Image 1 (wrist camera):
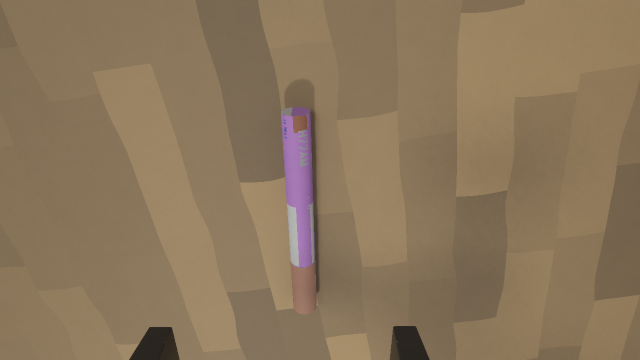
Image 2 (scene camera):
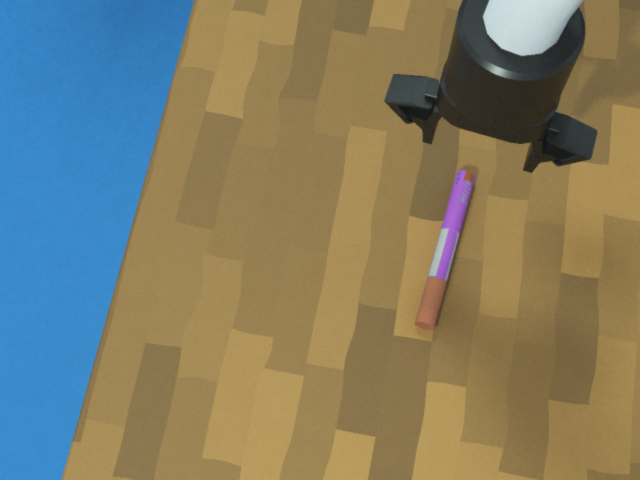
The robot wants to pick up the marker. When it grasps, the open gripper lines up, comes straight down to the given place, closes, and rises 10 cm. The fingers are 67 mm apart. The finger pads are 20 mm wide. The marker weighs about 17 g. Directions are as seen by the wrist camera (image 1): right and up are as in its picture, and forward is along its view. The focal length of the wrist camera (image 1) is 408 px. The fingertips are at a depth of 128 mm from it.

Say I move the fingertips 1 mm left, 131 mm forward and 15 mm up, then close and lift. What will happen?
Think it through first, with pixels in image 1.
Open fingertips: (248, 241) and (353, 240)
Their height above the table: 8 mm
Way in: clear.
The fingers overlap it by 9 mm from their tips.
Width at the pads: 15 mm
Once gripped, the pads press on it head-on.
Weight: about 17 g
Center of mass: (300, 221), 15 mm horizontally from the middle of where it's gripped
The pads can hold that.
Answer: It's held firmly, and lifts cleanly.

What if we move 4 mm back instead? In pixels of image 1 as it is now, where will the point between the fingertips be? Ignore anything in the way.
(282, 354)

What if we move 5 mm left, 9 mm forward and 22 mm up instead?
(270, 271)

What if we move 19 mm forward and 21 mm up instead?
(288, 267)

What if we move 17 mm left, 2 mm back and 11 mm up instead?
(229, 315)

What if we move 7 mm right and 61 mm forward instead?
(310, 294)
